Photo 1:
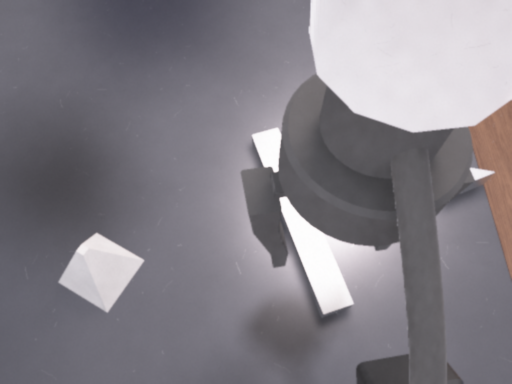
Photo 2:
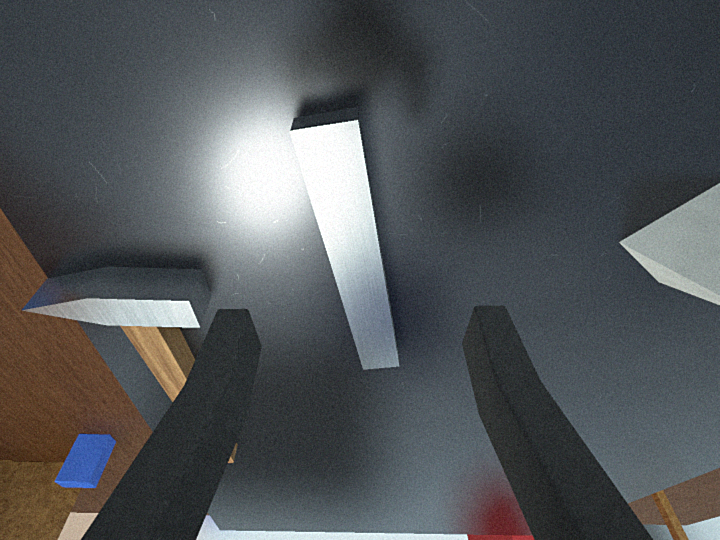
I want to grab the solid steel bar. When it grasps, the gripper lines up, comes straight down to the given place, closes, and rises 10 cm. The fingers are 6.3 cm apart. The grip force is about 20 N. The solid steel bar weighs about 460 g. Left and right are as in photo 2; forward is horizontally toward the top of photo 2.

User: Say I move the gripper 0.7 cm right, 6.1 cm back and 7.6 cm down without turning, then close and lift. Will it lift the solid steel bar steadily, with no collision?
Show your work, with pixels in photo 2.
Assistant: Open fingertips: (316, 281) and (429, 279)
Their height above the table: 0.8 cm
Way in: clear.
The fingers overlap it by 0.4 cm from their tips.
Width at the pads: 2.8 cm
Once gripped, the pads press on it about 5° from head-on.
Weight: about 460 g
Center of mass: (361, 276), 0.1 cm horizontally from the middle of where it's gripped
The pads can hold that.
Answer: Yes.

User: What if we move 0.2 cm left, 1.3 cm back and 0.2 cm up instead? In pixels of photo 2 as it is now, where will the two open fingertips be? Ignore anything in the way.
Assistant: (254, 356) and (452, 354)

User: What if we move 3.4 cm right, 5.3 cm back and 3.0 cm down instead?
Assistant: (365, 343) and (503, 342)

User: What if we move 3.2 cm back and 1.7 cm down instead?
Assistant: (280, 342) and (441, 340)
